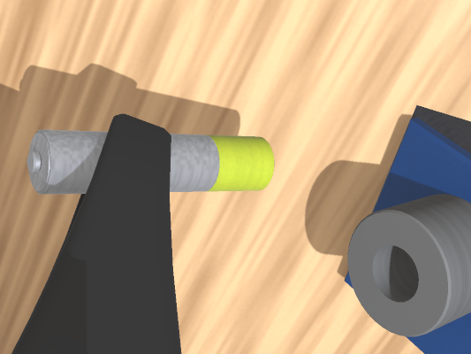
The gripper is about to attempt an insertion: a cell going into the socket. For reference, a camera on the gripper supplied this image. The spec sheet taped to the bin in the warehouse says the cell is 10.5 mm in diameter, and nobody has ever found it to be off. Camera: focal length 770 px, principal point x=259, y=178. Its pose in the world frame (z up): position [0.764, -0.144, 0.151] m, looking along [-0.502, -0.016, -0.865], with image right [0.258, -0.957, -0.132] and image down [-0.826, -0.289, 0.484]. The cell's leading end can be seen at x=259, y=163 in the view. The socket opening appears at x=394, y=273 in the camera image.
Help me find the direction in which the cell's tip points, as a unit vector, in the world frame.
[-0.08, -0.78, -0.61]
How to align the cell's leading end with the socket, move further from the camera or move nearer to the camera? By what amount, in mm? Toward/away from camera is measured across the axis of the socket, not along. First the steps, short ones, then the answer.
Tip at x=259, y=163, socket at x=394, y=273
Gap along the axis ≈ 12.4 mm
Pushed straight in, it lands at x=304, y=154
Its miss has a component of 53.7 px further from the camera
Scale that way ≈ 3.68 px/mm
Offset = 53.7 / 3.68 = 14.6 mm
So: nearer, 14.6 mm
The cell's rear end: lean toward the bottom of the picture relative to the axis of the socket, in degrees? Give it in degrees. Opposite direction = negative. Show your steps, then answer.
Tip at x=259, y=163
30 mm back along its center line: x=118, y=162
If it were straight, that would be at x=127, y=189
The difference has a component of 29.9 px toward the top of the picture
At about 5.83 px/mm, that's 29.9 / 5.83 = 5.1 mm
Its rear end leans asin(5.1 / 30) = 10° that way, so its tip points toward the bottom of the picture
So: -10
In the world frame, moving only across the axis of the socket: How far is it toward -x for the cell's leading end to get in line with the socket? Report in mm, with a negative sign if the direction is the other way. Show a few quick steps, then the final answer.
Move toward the bottom of the picture ≈ 27.2 mm, along [-0.69, -0.53, 0.49]
Move further from the camera ≈ -14.6 mm, along [-0.73, 0.51, -0.47]
x: 27.2 × -0.69 + -14.6 × -0.73 = -8.1 mm
So: +8.1
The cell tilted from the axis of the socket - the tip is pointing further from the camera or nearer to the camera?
nearer
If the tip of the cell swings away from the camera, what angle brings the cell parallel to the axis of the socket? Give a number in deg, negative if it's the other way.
+3
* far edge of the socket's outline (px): x=373, y=277
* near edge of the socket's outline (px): x=417, y=269
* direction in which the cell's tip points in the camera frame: [0.81, -0.01, 0.58]
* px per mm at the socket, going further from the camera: 4.0
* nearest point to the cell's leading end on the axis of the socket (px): x=350, y=290
